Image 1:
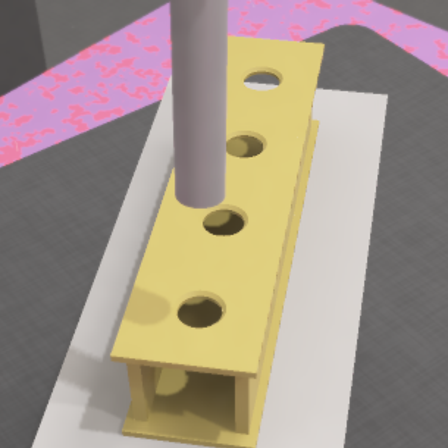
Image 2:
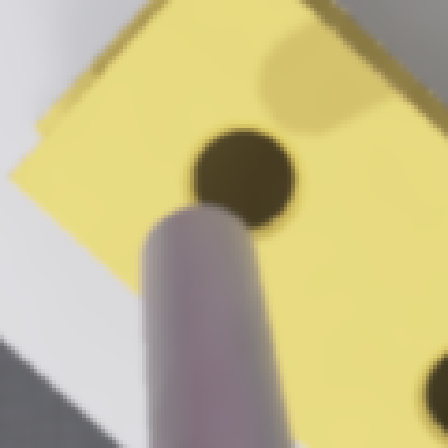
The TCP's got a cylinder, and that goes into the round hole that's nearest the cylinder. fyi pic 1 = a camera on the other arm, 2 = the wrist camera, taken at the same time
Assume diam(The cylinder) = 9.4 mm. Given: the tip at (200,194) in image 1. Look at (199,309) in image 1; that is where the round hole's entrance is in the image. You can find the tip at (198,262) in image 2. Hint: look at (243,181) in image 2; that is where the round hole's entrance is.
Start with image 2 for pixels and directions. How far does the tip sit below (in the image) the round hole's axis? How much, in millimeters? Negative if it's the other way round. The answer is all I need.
-0.4

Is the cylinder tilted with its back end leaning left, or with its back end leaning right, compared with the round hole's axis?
Right

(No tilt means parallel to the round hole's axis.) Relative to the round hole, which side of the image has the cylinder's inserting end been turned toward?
Left

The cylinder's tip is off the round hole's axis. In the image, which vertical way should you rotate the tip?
Down

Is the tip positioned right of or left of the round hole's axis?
Left

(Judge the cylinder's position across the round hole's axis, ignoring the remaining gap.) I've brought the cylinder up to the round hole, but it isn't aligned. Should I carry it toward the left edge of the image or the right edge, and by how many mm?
The right edge, 3.2 mm

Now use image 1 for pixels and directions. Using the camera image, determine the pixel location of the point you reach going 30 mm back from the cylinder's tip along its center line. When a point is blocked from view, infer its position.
(199,37)

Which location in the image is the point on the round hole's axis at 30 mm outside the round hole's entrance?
(193,195)

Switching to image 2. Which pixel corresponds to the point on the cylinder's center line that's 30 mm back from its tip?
(215,402)

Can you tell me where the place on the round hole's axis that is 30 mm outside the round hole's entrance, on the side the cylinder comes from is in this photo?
(239,260)

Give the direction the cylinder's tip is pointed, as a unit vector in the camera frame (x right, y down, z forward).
[0.00, -0.32, 0.95]

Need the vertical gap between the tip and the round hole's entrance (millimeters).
32.5 mm

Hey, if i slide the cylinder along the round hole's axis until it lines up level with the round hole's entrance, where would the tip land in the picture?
(209,176)

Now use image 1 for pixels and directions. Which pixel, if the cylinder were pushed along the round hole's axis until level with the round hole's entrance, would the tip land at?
(205,318)
